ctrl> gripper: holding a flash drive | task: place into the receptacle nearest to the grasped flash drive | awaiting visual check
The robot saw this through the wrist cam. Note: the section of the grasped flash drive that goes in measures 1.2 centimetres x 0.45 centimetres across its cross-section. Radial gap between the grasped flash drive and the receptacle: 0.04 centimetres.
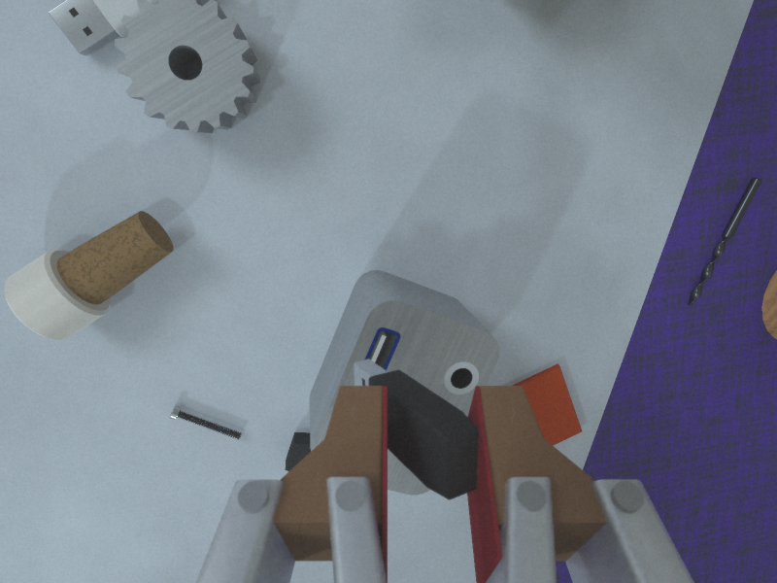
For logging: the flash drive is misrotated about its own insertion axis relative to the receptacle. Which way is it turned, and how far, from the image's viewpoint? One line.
counterclockwise 23.1 degrees
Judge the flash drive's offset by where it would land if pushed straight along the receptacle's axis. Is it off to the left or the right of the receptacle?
left
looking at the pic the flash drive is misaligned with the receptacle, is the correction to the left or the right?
to the right
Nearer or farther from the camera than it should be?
nearer
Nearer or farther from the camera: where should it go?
farther
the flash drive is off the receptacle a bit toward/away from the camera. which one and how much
toward, 3.1 mm
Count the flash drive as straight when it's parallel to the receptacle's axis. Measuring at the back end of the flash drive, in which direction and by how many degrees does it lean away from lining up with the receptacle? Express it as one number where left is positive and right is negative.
-19.6°
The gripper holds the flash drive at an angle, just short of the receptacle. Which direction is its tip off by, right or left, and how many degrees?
Left, 19.6 degrees
